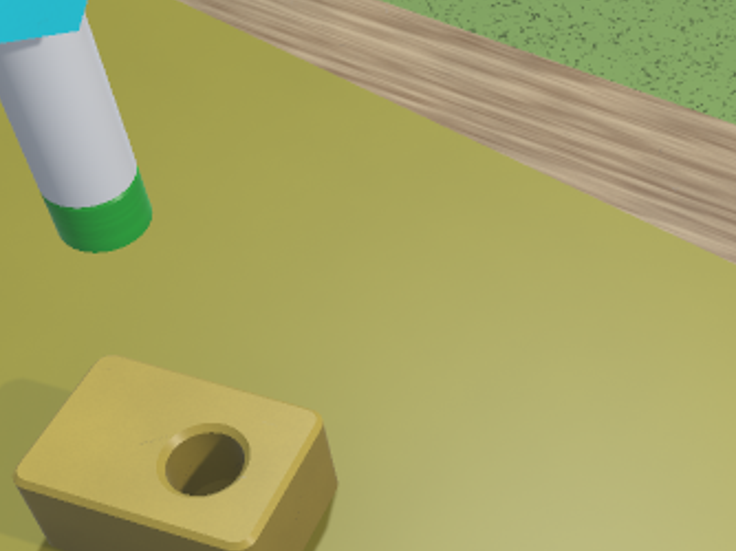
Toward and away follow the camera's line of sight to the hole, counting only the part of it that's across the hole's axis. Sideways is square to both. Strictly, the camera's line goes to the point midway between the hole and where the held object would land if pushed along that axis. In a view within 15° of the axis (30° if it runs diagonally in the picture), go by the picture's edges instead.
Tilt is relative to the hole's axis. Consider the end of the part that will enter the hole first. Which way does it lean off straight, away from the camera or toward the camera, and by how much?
Away from the camera, 2.1°
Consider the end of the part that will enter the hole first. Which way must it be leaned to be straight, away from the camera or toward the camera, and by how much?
Toward the camera, 2.1°
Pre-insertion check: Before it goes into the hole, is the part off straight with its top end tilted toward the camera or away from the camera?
Its top end is tilted 2.1° toward the camera.
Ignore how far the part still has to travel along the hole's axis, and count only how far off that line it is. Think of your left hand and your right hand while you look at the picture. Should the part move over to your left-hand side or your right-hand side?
It should move over to the right-hand side.
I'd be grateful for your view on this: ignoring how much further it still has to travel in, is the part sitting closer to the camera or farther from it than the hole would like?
closer
